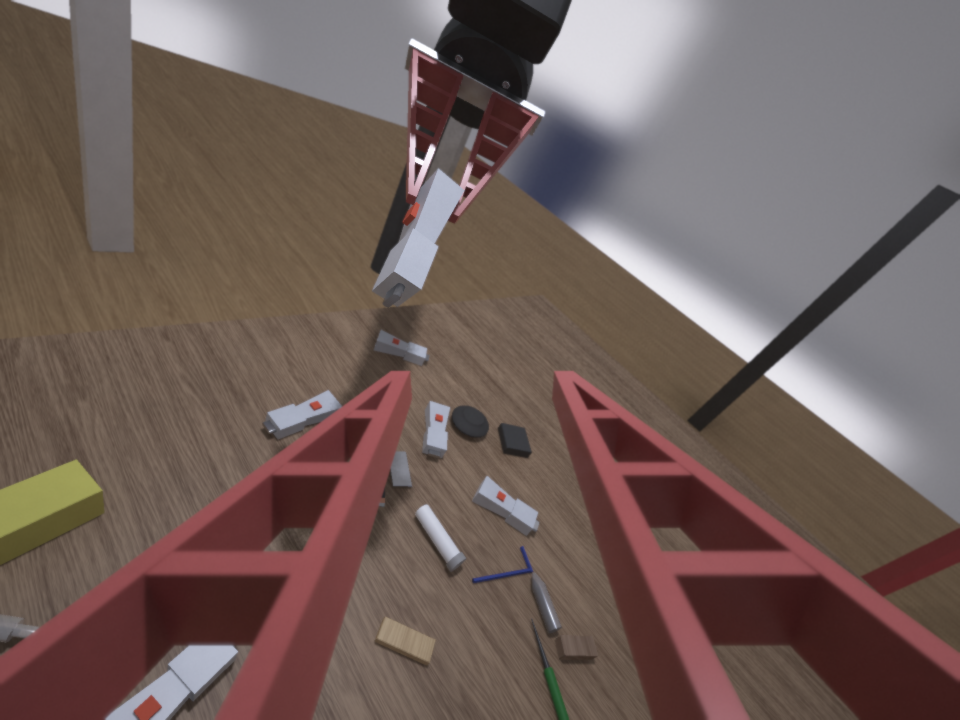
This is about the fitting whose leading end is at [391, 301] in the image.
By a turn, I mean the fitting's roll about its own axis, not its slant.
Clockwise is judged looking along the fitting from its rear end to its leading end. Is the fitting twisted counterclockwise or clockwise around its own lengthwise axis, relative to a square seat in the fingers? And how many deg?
Counterclockwise, 17.2 deg
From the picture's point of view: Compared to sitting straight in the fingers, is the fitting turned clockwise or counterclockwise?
Clockwise
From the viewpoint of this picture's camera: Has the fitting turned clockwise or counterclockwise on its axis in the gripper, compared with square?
Clockwise
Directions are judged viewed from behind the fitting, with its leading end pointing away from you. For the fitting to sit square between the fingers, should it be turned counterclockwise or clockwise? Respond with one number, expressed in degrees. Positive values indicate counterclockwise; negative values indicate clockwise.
-17.2
